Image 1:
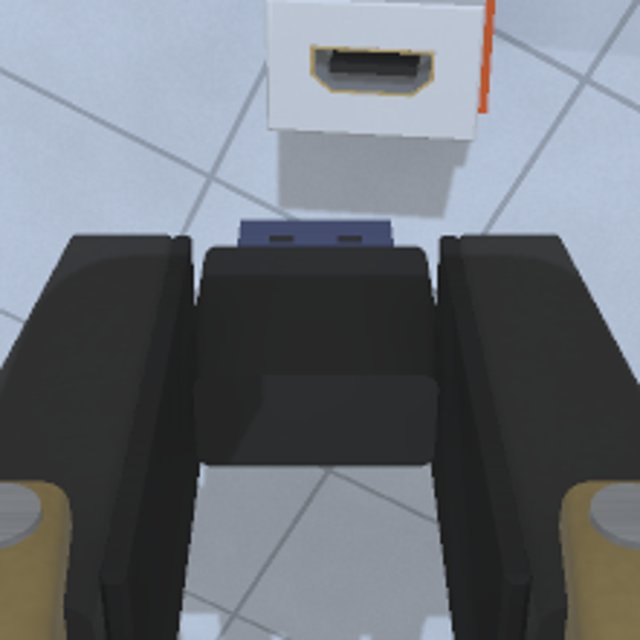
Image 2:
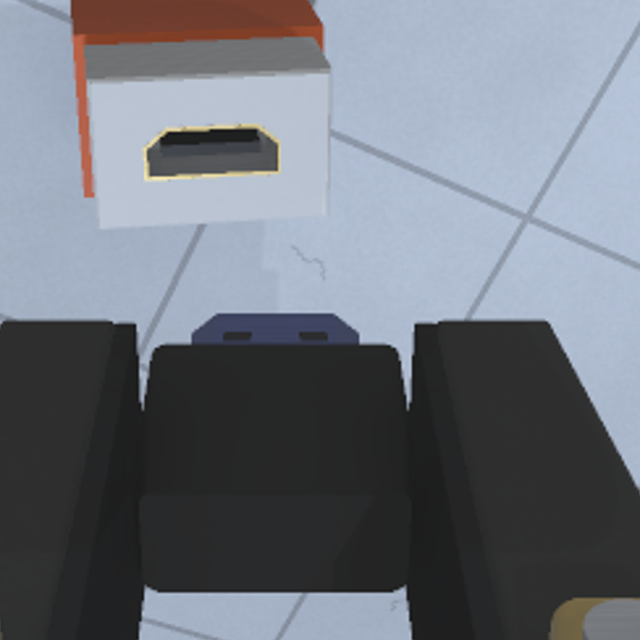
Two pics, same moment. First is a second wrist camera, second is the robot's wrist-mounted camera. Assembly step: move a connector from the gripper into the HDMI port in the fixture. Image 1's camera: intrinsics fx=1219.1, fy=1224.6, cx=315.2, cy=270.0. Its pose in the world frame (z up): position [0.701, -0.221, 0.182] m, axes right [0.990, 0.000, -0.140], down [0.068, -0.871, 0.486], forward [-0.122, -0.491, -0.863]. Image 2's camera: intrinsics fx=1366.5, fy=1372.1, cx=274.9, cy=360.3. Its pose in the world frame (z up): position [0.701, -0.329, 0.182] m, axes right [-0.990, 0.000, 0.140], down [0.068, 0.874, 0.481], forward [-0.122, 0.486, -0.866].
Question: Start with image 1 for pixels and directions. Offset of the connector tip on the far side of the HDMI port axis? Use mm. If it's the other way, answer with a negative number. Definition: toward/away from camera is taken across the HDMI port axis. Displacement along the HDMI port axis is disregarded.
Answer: 0.4
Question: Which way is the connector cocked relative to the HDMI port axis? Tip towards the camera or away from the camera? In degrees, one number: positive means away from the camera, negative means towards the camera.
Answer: 2
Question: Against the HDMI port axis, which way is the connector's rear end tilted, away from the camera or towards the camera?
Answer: Towards
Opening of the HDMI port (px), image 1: (371, 71)
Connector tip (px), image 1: (315, 239)
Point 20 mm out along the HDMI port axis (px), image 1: (354, 133)
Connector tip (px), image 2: (275, 336)
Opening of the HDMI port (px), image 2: (212, 151)
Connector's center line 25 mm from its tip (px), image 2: (275, 509)
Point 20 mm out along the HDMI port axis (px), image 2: (232, 221)
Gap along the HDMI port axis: 45.0 mm
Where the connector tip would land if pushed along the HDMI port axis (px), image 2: (219, 149)
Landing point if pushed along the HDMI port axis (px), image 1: (365, 72)
